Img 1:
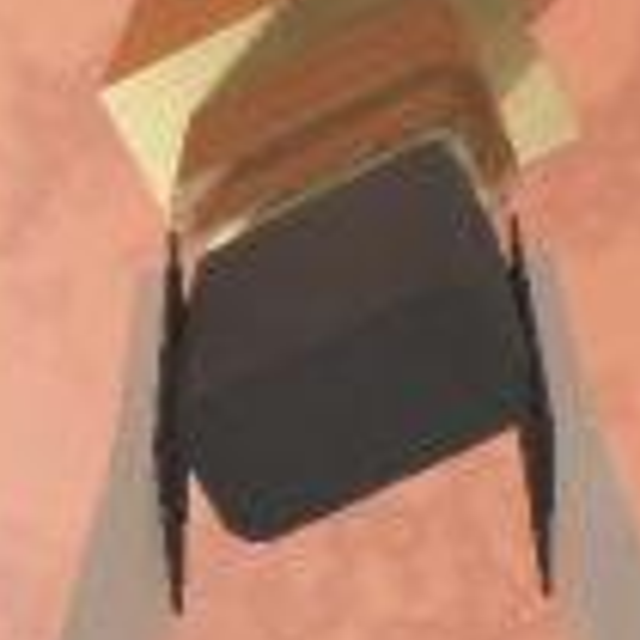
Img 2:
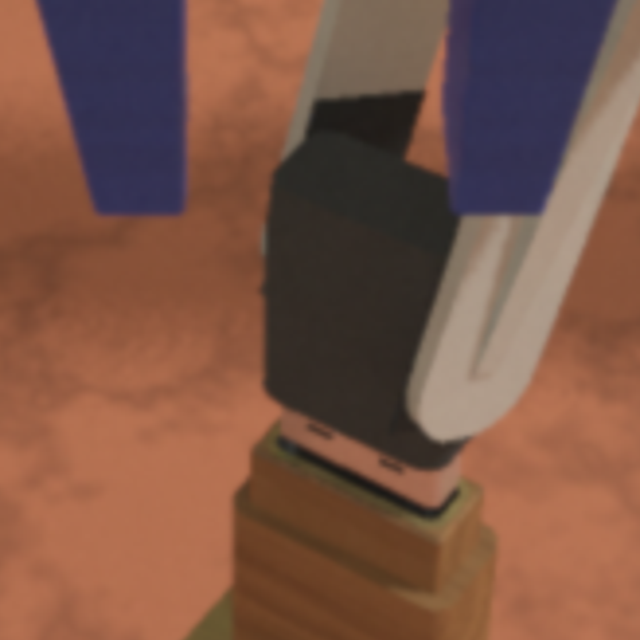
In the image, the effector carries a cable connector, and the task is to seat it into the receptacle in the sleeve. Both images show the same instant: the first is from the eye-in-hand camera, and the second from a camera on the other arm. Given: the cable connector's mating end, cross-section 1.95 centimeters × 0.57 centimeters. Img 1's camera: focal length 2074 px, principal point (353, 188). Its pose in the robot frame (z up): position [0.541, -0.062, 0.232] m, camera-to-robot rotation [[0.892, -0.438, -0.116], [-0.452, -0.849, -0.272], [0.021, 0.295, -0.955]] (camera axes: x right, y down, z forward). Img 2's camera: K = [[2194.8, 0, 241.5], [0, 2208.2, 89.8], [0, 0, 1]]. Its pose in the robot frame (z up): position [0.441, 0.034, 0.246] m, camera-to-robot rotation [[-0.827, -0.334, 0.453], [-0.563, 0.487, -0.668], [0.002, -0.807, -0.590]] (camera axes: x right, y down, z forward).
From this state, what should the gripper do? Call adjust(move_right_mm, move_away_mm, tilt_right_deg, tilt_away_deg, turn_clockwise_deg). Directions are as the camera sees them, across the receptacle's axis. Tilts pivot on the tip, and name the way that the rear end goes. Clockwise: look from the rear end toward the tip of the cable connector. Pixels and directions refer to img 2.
adjust(-0.1, 0.2, 0, 0, 0)
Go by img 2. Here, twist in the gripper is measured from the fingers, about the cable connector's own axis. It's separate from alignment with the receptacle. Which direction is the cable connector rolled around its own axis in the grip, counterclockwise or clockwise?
counterclockwise
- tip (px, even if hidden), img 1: (344, 232)
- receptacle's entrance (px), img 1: (347, 224)
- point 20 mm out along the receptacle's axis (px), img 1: (352, 315)
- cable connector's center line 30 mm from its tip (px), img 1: (350, 382)
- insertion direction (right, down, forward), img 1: [-0.02, -0.30, 0.96]
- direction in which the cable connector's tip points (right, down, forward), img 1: [-0.02, -0.30, 0.95]
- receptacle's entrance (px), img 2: (366, 466)
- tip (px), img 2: (368, 455)
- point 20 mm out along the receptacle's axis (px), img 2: (373, 323)
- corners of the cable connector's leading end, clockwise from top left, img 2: (304, 401), (463, 478), (435, 511), (275, 433)
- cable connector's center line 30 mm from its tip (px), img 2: (380, 233)
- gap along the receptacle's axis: 2 mm
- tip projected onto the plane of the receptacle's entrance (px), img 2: (367, 467)
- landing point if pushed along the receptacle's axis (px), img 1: (344, 224)
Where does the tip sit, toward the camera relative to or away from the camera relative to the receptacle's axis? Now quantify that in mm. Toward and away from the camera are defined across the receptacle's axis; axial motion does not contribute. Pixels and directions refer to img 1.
0 mm
